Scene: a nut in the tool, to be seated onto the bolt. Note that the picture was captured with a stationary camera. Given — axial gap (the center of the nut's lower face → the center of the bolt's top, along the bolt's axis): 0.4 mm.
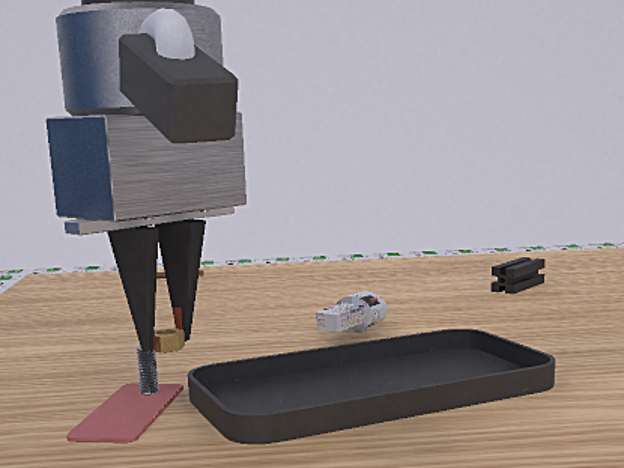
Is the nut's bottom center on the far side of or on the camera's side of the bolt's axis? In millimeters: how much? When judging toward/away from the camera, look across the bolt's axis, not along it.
Unclear from this view: somewhere between 17.0 mm to the camera's side and 3.0 mm to the camera's side. A closer look or another angle would help.
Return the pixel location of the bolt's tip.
(145, 346)
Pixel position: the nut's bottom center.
(167, 348)
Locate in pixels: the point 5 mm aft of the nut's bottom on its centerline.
(166, 338)
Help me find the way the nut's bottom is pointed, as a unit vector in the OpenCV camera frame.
[0.03, 0.96, 0.27]
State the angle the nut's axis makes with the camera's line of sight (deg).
75
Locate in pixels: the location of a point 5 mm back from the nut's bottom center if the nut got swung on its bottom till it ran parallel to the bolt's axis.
(166, 338)
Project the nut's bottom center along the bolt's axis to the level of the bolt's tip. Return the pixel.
(167, 349)
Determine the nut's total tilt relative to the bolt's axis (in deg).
0
